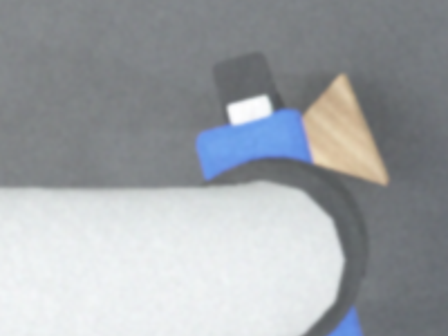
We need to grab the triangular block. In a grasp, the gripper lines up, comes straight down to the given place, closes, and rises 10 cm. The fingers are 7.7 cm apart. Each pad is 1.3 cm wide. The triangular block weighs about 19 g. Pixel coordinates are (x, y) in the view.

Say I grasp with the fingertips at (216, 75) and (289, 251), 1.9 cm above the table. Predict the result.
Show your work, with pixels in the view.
Way in: clear.
Between the pads: nothing. They close 0.5 cm to the side of it.
Answer: The fingers miss it, and close on air.
